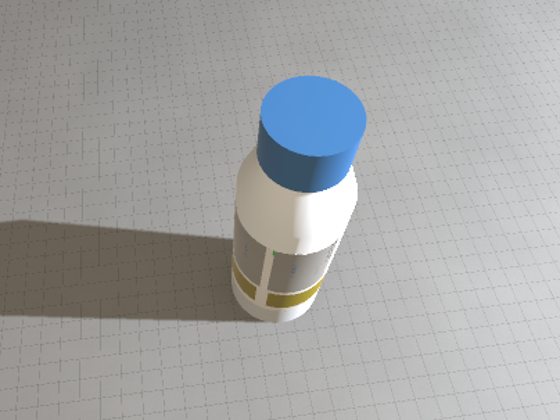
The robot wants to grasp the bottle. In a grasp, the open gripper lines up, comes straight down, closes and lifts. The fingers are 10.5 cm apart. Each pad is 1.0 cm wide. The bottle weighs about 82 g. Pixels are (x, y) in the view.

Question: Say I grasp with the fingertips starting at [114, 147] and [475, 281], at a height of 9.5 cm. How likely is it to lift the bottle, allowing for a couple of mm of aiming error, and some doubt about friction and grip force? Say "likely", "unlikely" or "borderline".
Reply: unlikely
